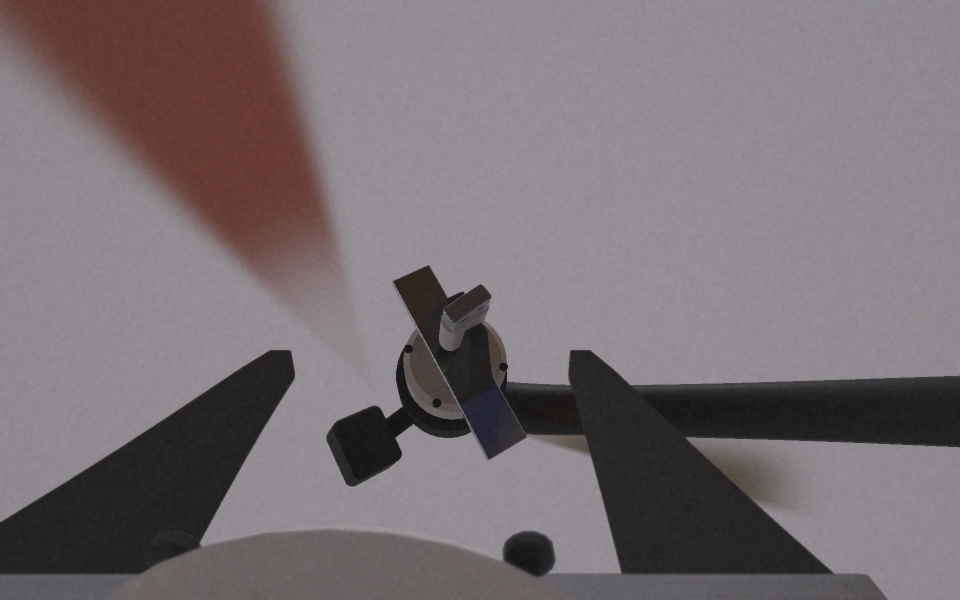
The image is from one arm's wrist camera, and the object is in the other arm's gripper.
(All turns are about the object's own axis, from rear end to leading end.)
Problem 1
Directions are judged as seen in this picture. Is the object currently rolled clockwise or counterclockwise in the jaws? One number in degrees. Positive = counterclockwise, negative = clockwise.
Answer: 9
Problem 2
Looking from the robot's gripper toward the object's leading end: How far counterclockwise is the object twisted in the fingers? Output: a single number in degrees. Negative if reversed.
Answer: -9
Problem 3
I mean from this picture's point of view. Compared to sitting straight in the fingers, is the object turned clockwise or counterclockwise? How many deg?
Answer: counterclockwise, 9°
